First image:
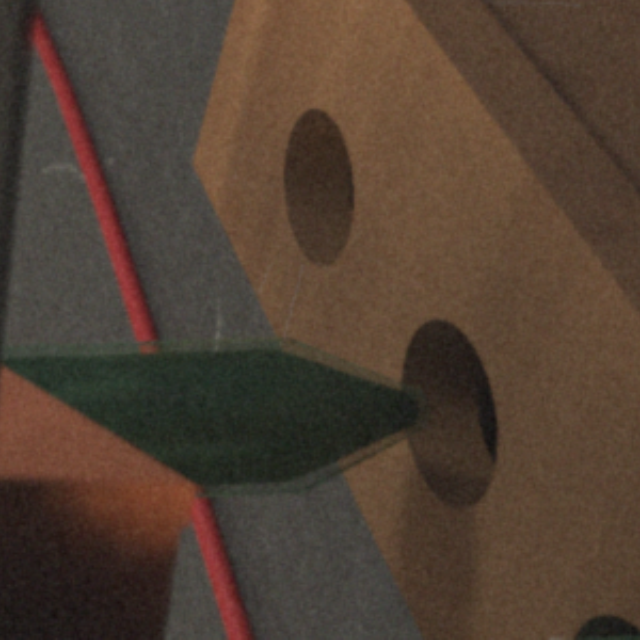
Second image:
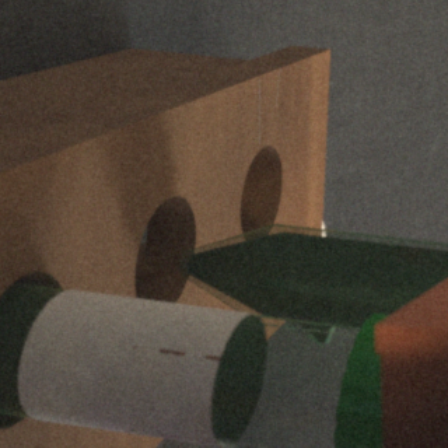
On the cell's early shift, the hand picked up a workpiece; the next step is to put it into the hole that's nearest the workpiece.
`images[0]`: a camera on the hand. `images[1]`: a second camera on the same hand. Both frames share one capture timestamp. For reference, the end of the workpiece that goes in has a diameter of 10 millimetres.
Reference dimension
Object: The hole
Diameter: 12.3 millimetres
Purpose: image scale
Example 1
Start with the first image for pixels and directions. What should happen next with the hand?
It's lined up and straight, so push it straight in.
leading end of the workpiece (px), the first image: [421, 408]
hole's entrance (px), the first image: [446, 413]
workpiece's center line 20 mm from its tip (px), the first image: [129, 420]
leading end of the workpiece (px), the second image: [184, 263]
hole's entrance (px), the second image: [167, 256]
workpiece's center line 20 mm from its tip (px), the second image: [374, 286]
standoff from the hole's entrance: 0.20 cm
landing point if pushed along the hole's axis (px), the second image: [166, 261]
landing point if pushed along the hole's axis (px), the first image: [448, 408]

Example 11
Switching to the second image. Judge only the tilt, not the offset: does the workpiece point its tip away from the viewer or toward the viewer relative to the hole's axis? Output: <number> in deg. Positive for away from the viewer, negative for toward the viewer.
0.1
